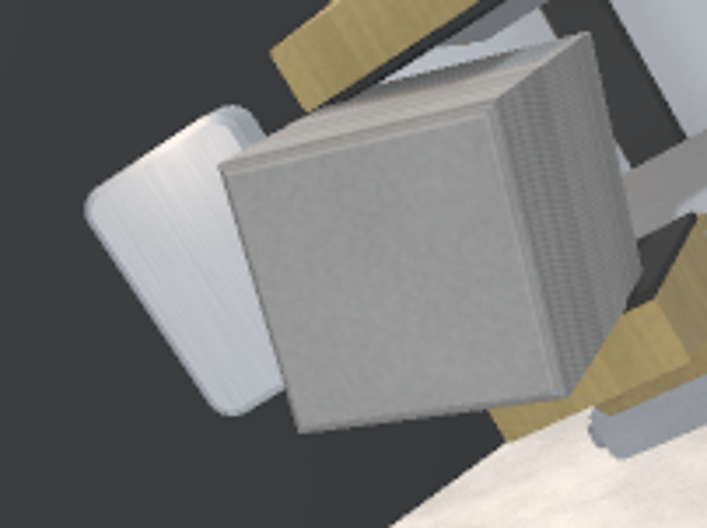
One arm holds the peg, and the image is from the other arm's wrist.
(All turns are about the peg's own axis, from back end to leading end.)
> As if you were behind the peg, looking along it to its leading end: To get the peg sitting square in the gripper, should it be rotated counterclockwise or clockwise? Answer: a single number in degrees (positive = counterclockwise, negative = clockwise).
-17
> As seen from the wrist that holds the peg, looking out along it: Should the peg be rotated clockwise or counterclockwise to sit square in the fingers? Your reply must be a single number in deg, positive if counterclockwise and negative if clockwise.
-17
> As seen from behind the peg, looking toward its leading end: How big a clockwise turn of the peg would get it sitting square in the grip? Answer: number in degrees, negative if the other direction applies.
+17
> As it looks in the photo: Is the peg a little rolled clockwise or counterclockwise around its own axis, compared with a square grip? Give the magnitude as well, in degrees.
17° clockwise
